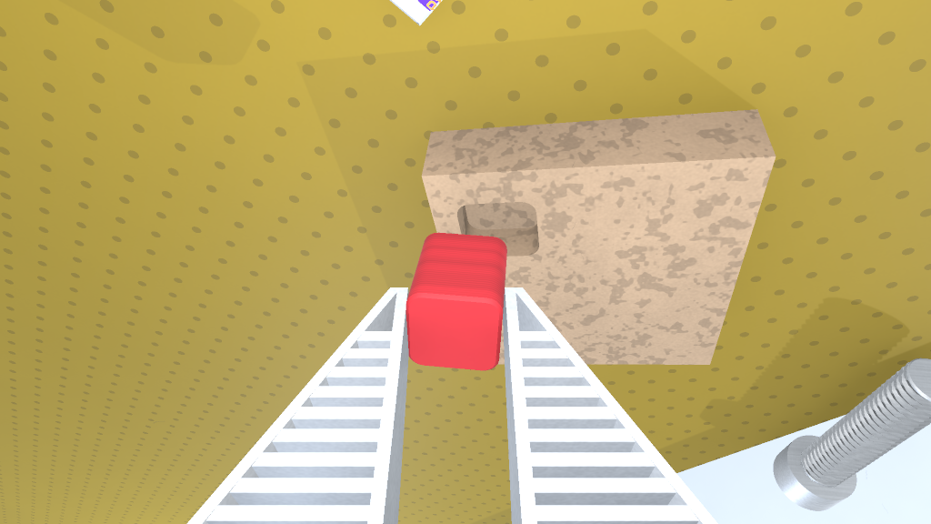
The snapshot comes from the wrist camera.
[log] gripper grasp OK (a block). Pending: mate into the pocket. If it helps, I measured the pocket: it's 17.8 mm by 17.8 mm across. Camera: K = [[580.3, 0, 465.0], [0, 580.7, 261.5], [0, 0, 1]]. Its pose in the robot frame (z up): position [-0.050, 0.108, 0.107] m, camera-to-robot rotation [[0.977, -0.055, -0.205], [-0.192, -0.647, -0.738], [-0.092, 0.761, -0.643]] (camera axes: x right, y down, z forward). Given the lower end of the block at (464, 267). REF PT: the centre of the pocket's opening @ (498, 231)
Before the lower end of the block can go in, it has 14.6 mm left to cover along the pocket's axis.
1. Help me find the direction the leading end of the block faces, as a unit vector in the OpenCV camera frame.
[0.10, -0.55, 0.83]

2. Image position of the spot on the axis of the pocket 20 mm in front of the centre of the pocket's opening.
(493, 301)

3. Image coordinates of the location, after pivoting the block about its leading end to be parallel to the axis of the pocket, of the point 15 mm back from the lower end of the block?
(457, 327)

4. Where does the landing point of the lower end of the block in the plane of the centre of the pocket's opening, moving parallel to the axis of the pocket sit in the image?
(470, 218)

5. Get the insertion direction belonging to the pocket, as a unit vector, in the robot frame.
[0.00, 0.00, -1.00]

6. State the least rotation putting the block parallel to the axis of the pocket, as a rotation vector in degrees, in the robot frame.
[16, -3, 0]

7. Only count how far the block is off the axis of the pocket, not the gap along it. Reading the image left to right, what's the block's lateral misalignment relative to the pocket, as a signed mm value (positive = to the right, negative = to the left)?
-6.6 mm

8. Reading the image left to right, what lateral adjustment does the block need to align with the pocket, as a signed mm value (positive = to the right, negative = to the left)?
+6.6 mm

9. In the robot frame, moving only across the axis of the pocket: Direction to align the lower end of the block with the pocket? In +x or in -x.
+x

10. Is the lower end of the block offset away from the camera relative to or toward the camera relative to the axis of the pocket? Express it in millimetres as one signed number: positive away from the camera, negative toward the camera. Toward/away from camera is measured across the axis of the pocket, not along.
-3.3

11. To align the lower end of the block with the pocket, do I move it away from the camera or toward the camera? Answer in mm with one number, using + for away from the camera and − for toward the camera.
3.3

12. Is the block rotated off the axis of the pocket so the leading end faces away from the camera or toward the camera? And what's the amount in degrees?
16° away

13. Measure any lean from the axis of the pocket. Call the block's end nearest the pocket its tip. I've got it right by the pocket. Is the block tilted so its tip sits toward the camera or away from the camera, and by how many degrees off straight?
Tip away from the camera, 16°

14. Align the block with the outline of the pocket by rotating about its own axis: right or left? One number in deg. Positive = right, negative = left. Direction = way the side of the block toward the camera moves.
-9

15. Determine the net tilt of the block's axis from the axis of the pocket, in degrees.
16
